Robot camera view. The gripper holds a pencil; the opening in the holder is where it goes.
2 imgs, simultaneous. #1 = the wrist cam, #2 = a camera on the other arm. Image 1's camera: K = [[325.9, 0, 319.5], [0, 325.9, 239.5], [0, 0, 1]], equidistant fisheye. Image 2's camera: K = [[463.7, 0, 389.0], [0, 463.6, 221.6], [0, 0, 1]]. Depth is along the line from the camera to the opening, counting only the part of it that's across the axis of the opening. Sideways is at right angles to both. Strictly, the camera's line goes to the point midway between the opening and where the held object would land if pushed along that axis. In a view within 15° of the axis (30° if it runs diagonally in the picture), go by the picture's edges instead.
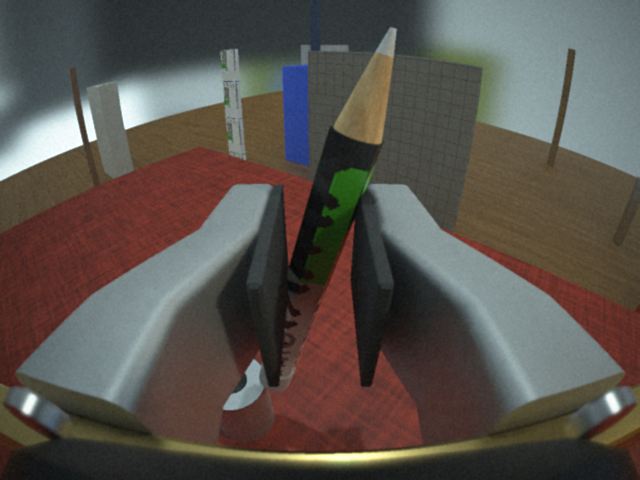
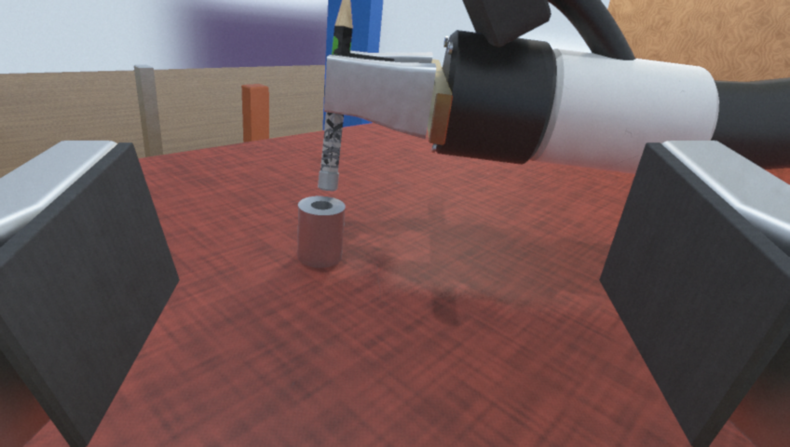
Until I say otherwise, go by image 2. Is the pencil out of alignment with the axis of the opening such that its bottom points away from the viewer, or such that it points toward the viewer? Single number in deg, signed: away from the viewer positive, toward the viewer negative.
-15
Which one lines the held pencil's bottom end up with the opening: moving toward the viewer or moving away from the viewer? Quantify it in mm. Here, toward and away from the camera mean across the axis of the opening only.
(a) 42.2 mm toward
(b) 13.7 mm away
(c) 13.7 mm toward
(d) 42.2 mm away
c
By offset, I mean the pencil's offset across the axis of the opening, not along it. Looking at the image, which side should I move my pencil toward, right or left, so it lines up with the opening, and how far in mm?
Left, 2.3 mm
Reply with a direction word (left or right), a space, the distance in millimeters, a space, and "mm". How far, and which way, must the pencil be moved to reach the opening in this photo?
left 2.3 mm
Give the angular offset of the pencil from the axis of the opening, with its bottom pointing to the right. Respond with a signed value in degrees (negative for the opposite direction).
-3
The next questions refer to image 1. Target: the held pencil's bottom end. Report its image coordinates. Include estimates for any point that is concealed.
(274, 379)
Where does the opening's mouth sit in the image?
(231, 380)
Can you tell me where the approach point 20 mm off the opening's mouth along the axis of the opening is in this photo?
(217, 341)
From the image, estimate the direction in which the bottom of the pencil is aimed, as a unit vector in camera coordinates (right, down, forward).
[-0.27, 0.80, 0.54]
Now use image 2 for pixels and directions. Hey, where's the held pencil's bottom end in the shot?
(327, 189)
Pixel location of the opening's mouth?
(321, 205)
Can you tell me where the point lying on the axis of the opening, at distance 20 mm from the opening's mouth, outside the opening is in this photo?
(323, 164)
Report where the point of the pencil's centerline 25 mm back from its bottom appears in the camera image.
(332, 138)
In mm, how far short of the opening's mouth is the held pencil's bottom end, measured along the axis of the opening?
2.2 mm
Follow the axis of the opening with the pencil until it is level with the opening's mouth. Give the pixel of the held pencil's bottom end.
(327, 194)
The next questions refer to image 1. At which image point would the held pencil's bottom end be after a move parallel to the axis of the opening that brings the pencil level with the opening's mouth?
(274, 383)
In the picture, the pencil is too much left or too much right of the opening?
Too much right
